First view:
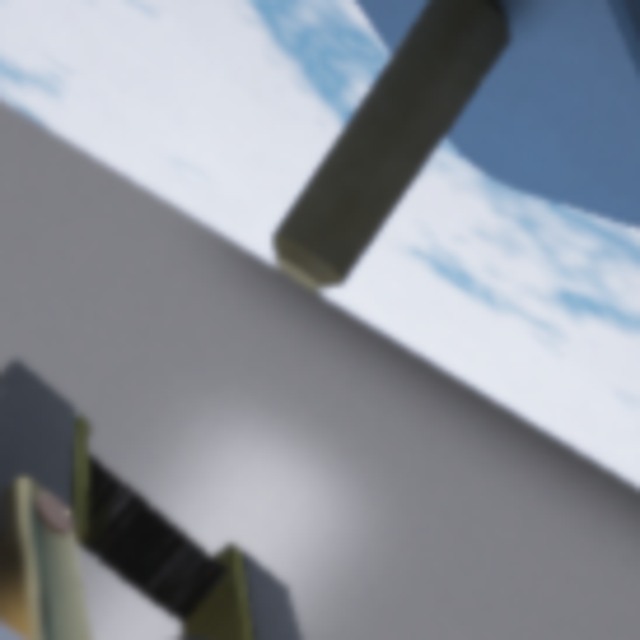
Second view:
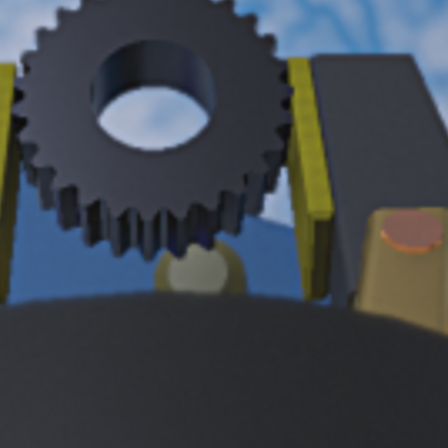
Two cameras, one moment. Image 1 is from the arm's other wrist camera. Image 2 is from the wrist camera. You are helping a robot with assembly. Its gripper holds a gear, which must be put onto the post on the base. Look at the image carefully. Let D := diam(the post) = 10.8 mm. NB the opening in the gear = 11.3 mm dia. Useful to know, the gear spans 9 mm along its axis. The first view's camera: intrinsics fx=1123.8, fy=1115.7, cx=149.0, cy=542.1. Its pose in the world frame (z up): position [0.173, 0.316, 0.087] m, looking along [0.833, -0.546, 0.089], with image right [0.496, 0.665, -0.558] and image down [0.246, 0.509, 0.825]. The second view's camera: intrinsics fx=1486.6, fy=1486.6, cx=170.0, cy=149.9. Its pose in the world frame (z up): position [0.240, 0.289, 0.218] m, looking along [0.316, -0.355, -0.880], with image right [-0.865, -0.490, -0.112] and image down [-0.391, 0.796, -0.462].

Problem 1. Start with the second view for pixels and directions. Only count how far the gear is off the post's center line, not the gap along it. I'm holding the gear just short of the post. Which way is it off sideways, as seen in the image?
Left.
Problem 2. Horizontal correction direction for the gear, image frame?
right
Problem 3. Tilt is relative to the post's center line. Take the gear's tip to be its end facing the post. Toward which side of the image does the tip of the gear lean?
Left
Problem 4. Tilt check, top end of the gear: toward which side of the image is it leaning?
Right
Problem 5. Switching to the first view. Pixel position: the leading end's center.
(151, 503)
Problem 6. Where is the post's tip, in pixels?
(297, 274)
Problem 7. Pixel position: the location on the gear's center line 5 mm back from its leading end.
(125, 534)
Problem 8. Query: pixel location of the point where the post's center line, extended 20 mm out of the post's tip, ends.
(203, 413)
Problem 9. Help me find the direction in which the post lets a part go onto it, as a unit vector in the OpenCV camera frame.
[0.56, -0.82, -0.09]
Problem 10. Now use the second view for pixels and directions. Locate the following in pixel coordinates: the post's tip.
(197, 272)
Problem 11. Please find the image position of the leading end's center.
(154, 139)
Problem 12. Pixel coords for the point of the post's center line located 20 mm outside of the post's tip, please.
(178, 196)
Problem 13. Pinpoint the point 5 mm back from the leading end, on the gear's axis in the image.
(153, 113)
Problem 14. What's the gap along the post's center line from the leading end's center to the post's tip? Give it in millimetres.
33 mm
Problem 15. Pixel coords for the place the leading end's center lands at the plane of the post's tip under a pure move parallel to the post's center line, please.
(189, 273)
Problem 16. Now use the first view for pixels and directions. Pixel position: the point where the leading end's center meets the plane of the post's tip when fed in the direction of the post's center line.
(303, 279)
